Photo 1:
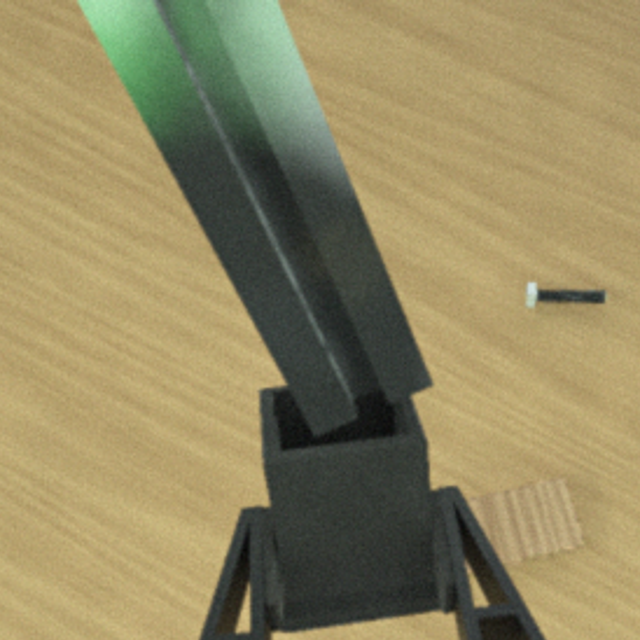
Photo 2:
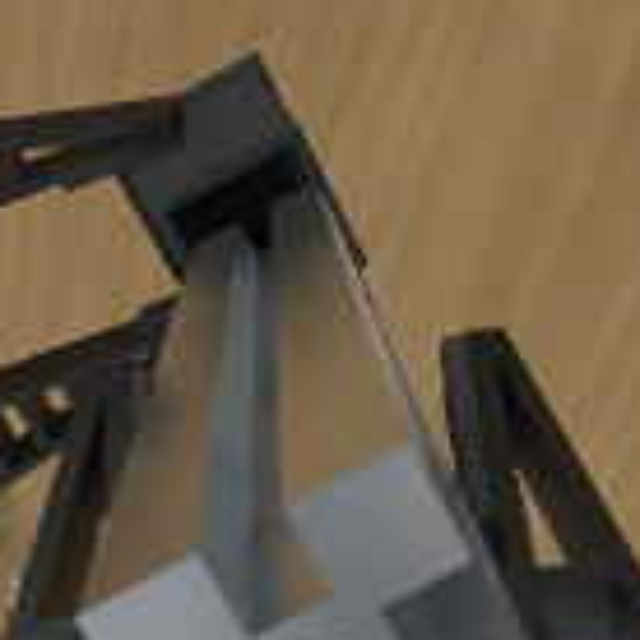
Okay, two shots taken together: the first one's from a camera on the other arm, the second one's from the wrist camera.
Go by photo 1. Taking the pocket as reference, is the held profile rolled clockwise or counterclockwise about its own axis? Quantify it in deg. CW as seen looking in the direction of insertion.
Counterclockwise, 1 degree
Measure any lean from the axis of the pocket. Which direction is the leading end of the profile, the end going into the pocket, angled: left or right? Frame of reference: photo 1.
right
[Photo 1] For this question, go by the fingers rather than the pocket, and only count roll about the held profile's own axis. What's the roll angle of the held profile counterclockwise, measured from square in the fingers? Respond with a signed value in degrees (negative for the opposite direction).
+22
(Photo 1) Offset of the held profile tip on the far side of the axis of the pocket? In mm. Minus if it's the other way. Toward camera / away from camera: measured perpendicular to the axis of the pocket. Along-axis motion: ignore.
+0.8
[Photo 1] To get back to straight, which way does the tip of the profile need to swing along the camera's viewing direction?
Toward the camera
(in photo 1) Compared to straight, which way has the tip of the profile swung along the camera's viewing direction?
Away from the camera
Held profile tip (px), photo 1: (364, 378)
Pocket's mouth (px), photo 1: (337, 411)
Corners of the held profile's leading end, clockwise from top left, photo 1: (302, 372), (409, 325), (434, 385), (315, 436)
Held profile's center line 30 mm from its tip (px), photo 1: (252, 140)
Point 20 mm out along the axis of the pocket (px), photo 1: (317, 249)
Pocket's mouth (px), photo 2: (260, 237)
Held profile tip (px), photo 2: (287, 272)
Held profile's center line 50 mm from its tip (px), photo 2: (295, 347)
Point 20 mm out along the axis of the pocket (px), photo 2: (303, 300)
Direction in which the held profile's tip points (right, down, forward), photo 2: [-0.06, -0.25, 0.97]
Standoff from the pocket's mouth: 3.6 mm
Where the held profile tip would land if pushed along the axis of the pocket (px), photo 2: (279, 261)
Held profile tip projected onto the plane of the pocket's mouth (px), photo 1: (367, 405)
